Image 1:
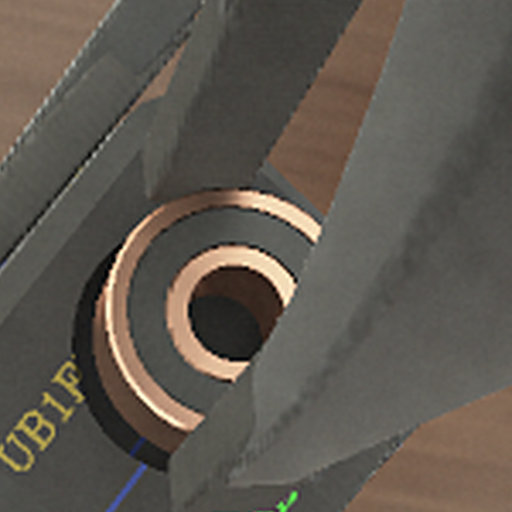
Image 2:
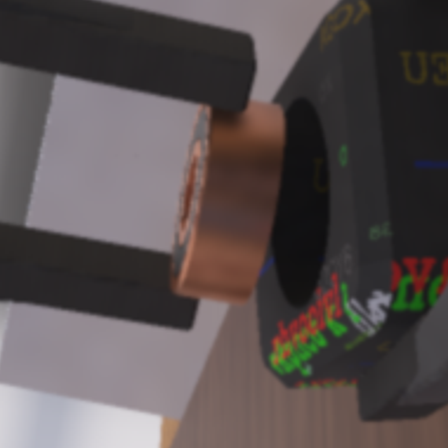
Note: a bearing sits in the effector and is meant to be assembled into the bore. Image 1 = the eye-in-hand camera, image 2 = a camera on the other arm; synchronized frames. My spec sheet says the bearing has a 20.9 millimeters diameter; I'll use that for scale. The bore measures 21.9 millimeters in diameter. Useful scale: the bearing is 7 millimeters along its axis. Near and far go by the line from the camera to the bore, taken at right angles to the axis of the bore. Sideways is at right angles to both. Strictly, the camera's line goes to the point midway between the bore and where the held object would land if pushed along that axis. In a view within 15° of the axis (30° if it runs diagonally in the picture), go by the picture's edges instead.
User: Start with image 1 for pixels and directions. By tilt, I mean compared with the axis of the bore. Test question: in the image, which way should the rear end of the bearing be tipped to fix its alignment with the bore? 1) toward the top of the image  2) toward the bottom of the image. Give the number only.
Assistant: 2

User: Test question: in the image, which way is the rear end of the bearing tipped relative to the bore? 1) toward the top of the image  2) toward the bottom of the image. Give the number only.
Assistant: 1

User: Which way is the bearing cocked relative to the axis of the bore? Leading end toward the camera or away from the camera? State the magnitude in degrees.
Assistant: away, 7 degrees

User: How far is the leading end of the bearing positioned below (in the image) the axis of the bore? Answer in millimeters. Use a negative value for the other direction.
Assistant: 0.2
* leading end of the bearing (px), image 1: (216, 341)
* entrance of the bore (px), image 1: (192, 350)
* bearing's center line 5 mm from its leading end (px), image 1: (229, 322)
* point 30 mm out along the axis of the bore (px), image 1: (357, 267)
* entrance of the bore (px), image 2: (297, 204)
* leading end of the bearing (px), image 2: (258, 206)
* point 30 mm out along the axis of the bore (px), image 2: (11, 203)
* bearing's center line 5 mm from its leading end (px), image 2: (211, 197)
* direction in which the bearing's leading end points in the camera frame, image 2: [0.97, 0.14, 0.18]
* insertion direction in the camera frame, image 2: [0.97, -0.05, 0.24]
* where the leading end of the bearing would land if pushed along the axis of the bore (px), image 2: (298, 207)
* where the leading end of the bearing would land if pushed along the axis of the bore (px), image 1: (196, 351)
